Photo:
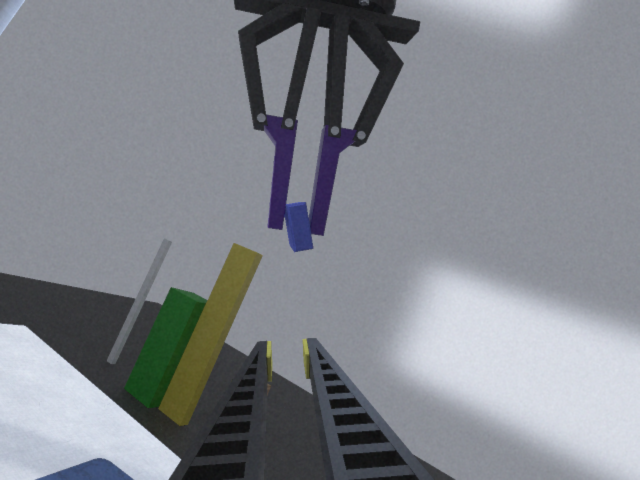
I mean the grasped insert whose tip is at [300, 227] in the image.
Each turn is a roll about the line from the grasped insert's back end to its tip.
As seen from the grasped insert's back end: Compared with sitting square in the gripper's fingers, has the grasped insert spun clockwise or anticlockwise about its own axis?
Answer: Clockwise

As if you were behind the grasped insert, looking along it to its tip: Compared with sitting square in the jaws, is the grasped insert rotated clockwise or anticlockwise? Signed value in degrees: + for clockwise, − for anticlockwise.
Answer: 18

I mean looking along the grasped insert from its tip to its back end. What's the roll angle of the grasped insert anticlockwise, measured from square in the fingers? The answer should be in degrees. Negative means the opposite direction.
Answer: 18

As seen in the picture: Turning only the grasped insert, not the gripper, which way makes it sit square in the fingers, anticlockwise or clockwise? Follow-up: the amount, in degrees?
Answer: 18 degrees clockwise
